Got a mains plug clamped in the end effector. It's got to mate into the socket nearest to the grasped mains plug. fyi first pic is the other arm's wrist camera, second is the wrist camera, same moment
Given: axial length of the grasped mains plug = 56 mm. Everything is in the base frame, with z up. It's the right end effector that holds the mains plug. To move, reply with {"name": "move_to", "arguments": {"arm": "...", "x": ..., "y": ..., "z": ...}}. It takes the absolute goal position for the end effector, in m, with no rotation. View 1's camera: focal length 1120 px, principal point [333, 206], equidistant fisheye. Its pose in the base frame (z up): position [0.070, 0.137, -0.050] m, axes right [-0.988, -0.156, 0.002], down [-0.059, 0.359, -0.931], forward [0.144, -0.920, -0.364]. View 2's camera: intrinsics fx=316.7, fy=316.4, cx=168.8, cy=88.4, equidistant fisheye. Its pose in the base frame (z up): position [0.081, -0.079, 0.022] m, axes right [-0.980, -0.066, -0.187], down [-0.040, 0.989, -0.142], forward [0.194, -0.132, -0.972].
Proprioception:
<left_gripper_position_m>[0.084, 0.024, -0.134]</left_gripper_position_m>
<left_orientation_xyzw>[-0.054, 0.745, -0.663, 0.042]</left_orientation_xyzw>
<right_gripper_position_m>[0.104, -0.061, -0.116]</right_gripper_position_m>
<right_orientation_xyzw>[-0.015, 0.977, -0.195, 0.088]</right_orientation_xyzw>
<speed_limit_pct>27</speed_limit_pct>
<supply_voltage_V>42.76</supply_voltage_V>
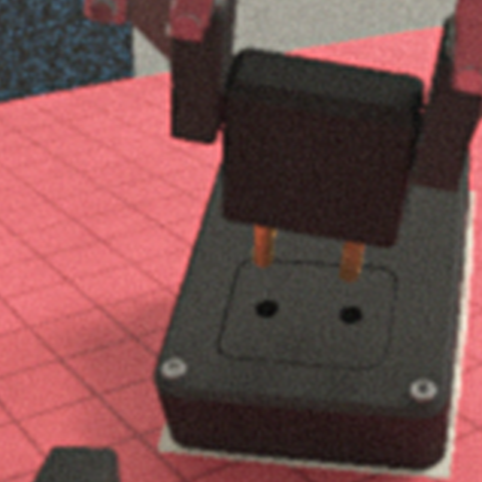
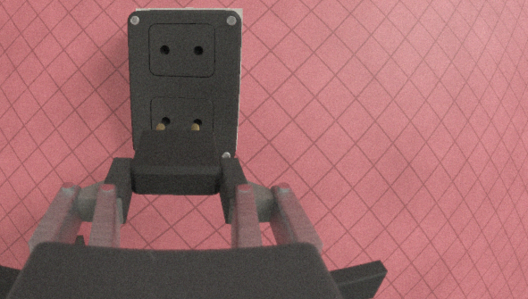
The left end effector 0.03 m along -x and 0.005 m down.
{"name": "move_to", "arguments": {"arm": "left", "x": 0.054, "y": 0.024, "z": -0.139}}
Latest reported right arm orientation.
[-0.015, 0.977, -0.195, 0.088]
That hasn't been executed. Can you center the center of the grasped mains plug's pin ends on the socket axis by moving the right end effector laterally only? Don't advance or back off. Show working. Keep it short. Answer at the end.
Now at [0.104, -0.061, -0.116]
Move by [0.000, 0.002, -0.001]
x: 0.104 + 0.000 = 0.104
y: -0.061 + 0.002 = -0.059
z: -0.116 - 0.001 = -0.117
Answer: {"name": "move_to", "arguments": {"arm": "right", "x": 0.104, "y": -0.059, "z": -0.117}}
